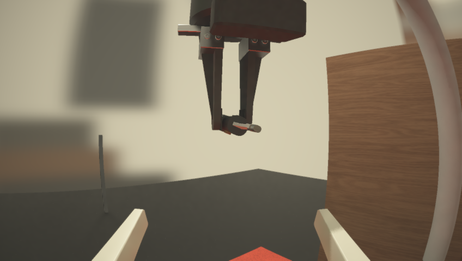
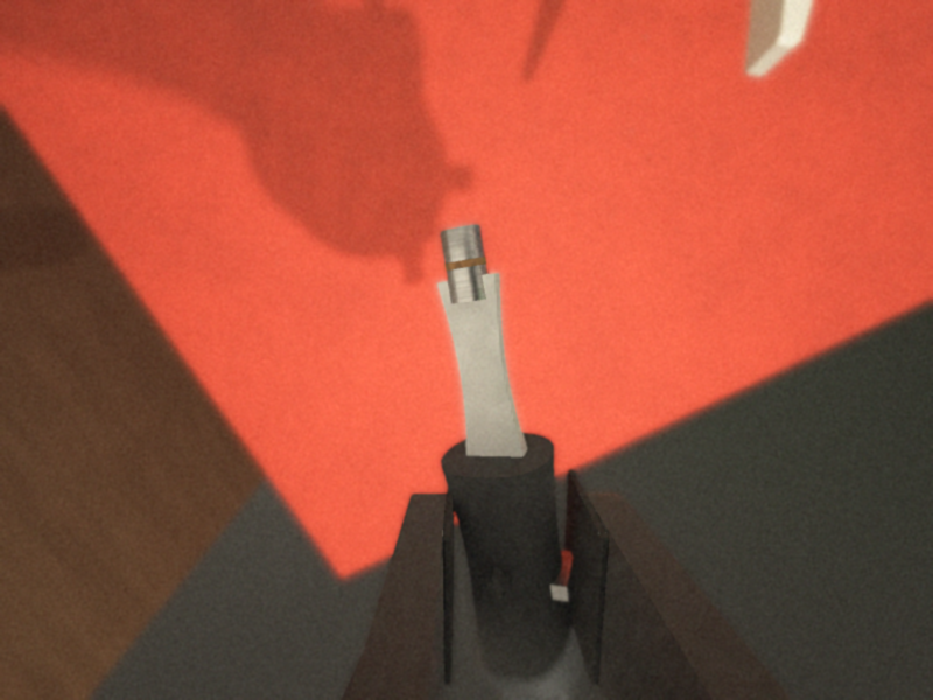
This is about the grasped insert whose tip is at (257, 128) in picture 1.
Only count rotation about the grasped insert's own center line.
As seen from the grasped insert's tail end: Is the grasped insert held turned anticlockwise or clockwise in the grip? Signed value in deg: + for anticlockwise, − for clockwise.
22

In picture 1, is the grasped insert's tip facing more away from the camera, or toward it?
Toward

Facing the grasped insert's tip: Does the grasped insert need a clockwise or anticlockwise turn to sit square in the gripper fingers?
Anticlockwise
